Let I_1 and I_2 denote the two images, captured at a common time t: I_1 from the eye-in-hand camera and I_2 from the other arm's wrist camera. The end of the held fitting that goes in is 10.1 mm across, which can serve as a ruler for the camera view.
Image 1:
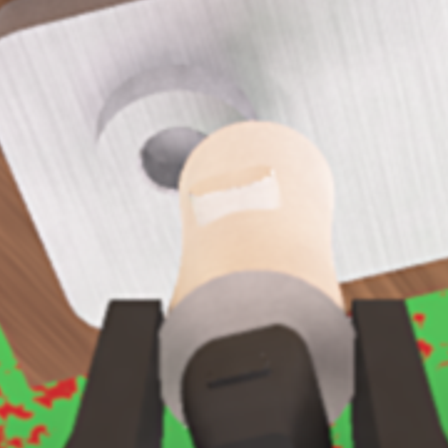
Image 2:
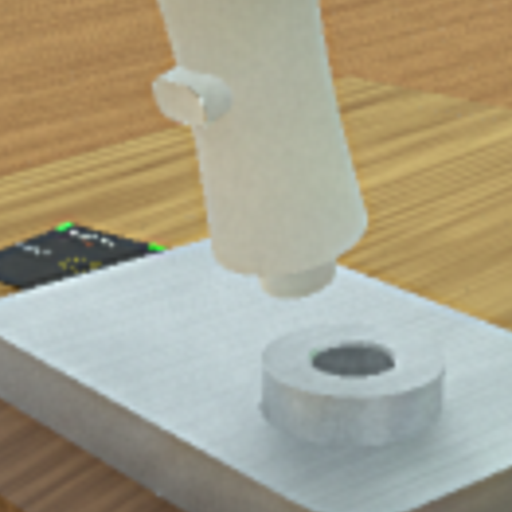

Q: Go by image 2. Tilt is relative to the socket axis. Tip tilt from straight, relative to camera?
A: 10° away from the camera.

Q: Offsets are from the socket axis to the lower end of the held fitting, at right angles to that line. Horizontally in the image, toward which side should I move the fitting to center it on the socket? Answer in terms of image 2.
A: The right.

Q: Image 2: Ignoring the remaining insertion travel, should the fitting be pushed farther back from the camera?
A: No.

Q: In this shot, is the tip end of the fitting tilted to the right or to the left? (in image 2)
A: It's tilted to the right.

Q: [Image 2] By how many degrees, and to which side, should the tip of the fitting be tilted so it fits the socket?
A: 11° to the left

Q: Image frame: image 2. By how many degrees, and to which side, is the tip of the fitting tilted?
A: 11° to the right
